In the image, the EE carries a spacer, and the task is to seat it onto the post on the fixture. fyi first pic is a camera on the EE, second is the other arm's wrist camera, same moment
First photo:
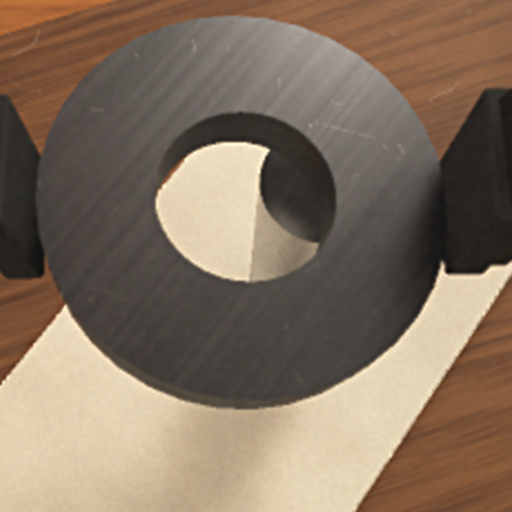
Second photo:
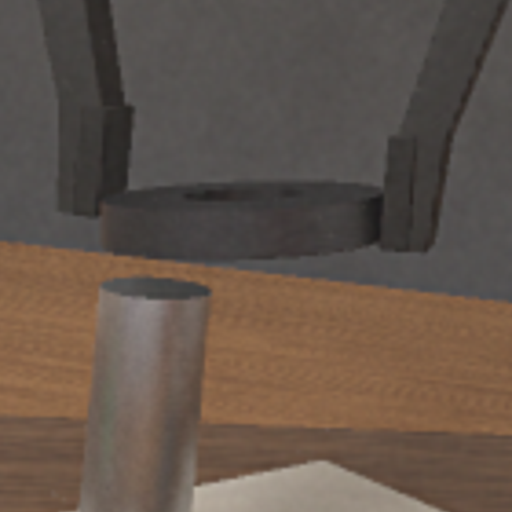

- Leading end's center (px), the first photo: [238, 218]
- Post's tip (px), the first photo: [325, 182]
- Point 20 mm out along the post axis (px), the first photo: [342, 121]
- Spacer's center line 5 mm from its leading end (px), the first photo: [242, 205]
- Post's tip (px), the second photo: [155, 287]
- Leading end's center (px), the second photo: [245, 239]
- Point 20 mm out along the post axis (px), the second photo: [164, 187]
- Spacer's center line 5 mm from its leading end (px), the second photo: [245, 215]
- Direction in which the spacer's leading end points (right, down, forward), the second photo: [0.02, 1.00, -0.07]
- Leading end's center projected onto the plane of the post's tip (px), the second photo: [241, 287]
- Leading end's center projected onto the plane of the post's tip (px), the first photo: [237, 241]

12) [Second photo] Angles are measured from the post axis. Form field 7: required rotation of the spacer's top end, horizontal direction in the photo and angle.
Right, 6°

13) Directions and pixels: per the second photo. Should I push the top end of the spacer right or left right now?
Right

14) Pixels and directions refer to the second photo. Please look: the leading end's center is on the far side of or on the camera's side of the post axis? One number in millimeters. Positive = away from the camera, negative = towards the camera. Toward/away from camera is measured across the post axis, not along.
6

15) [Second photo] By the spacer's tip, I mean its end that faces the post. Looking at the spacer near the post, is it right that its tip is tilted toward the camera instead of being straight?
Yes

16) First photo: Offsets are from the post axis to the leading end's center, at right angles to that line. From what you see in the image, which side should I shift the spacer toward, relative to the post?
The right

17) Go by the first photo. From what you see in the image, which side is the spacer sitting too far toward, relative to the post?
The left
